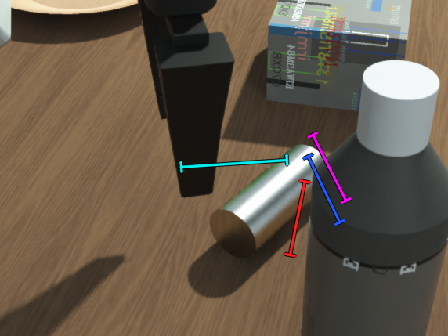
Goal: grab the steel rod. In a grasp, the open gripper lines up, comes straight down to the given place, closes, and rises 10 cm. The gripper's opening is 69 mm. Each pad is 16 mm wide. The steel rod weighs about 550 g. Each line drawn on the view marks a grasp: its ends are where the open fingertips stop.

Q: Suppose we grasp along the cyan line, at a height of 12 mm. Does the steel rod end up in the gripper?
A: No.
